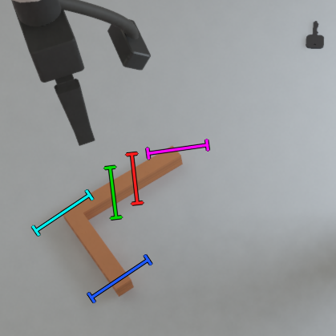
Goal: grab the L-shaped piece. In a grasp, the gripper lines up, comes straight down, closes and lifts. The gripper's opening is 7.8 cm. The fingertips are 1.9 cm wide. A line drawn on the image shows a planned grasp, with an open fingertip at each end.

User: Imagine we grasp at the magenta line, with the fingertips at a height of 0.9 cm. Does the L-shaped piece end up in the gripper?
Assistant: No.
